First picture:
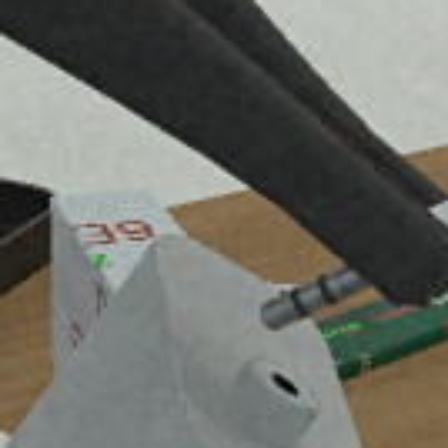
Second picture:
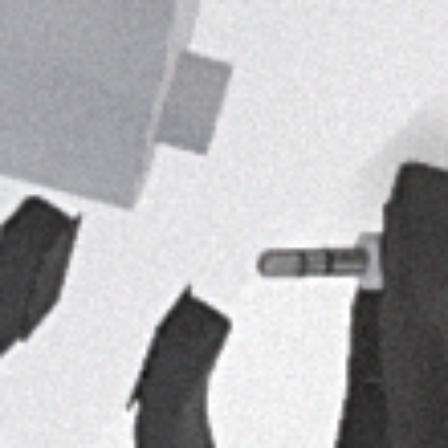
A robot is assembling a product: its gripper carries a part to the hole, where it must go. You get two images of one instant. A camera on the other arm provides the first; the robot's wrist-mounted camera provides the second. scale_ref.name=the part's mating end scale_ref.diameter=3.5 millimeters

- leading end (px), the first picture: (265, 318)
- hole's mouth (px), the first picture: (285, 384)
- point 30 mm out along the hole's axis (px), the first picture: (432, 191)
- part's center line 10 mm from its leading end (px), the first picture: (343, 283)
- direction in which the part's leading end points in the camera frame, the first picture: [-0.87, 0.40, 0.28]
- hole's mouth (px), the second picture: (220, 110)
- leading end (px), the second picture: (260, 264)
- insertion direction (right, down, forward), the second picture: [-0.95, -0.29, -0.08]
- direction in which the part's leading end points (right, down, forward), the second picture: [-0.86, -0.08, -0.50]
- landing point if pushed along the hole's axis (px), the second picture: (180, 242)
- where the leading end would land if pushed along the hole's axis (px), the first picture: (216, 384)
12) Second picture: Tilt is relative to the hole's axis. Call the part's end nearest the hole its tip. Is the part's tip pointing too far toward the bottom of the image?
Yes
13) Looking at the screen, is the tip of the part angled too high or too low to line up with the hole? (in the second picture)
Too low
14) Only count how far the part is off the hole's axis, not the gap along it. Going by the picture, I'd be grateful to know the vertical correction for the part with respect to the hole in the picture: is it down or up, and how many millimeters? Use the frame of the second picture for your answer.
Up, 15.7 mm
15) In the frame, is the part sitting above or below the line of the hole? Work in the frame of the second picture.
Below
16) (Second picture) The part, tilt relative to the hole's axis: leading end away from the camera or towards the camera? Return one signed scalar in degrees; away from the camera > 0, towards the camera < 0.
-23
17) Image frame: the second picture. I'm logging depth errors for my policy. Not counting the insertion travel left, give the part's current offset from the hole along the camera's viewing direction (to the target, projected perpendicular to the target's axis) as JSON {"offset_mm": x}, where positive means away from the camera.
{"offset_mm": 4.6}
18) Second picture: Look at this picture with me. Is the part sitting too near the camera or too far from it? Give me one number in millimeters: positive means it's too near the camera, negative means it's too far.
-4.6 mm
